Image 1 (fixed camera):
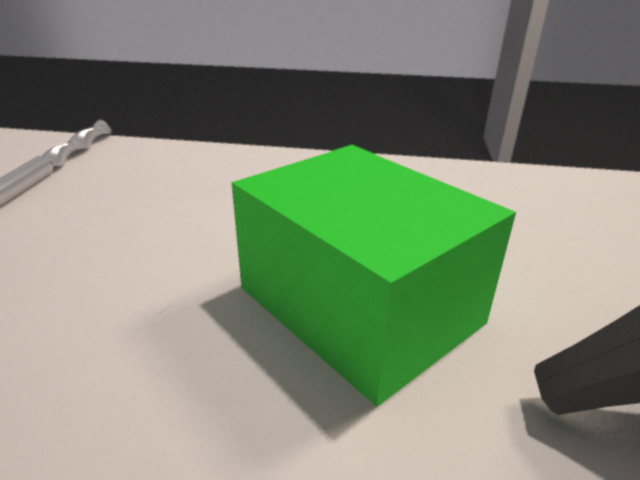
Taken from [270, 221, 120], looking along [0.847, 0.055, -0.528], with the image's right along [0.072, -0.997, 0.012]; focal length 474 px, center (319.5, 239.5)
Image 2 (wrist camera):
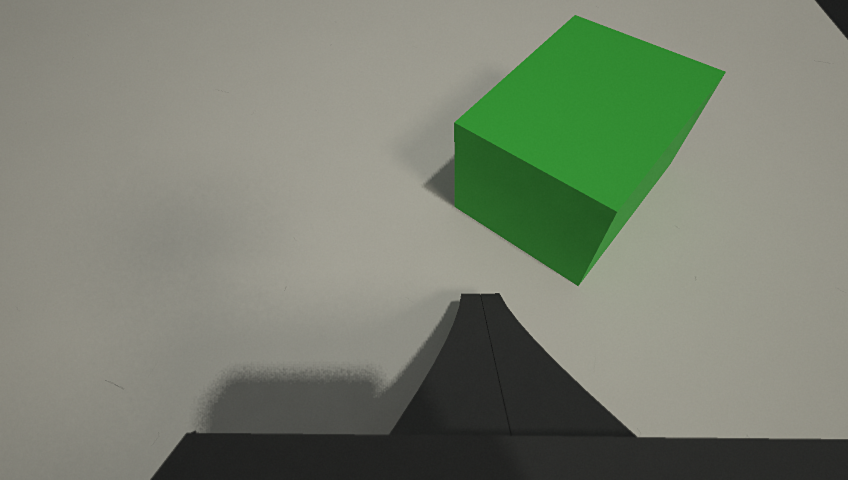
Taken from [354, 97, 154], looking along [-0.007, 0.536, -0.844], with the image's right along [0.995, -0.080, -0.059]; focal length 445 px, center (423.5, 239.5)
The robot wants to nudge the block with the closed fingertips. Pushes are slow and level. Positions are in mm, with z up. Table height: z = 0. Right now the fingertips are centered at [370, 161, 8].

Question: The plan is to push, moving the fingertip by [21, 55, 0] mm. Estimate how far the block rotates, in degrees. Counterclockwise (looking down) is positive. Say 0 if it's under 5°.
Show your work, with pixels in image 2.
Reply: The push goes from [480, 301] to [511, 175].
In image 2, it goes mostly up.
The center of mass is at [576, 146]. Projected to the push's height, it's at [568, 172].
The push's line passes left of the center of mass.
Pushing up, left of the center of mass, turns it clockwise.
Answer: -19

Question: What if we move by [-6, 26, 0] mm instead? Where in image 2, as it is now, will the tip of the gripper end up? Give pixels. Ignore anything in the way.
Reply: [453, 240]
